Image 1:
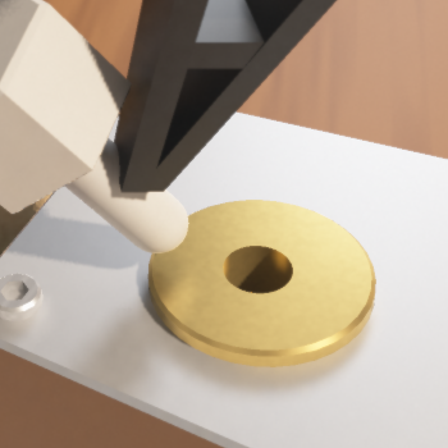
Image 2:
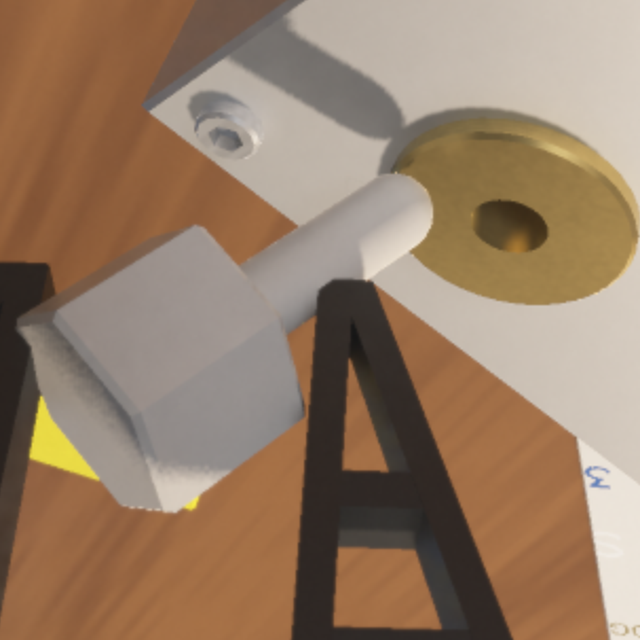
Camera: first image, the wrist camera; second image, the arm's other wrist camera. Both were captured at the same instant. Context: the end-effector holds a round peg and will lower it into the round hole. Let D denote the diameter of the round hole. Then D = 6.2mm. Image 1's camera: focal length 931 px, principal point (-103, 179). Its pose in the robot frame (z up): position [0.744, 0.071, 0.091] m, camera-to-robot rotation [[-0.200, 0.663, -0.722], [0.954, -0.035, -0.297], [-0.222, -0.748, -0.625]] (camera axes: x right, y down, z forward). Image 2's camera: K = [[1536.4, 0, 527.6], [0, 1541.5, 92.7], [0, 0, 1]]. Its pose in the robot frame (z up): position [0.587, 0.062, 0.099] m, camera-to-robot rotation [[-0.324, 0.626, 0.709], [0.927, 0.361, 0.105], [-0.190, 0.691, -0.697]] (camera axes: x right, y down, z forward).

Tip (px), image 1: (174, 238)
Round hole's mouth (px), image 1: (257, 269)
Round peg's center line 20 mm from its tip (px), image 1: (40, 122)
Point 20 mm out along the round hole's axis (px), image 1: (262, 100)
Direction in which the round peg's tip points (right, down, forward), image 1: [0.72, 0.54, 0.44]
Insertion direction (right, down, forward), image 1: [0.22, 0.75, 0.63]
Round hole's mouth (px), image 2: (509, 226)
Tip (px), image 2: (421, 194)
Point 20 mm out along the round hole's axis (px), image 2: (451, 444)
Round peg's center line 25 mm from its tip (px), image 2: (148, 377)
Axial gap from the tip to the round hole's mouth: 2.0 mm
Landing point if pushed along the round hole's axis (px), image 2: (428, 174)
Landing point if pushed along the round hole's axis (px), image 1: (174, 252)
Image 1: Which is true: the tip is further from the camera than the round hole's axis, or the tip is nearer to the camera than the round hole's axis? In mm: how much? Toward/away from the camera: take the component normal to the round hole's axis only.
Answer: Further, 2.1 mm
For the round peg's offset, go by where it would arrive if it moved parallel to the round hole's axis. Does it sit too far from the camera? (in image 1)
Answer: Yes.
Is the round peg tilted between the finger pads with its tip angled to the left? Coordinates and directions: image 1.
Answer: No
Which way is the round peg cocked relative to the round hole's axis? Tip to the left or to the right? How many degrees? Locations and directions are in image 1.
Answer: Right, 32°
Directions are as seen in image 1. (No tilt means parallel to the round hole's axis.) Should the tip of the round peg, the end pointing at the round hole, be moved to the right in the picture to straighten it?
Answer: No
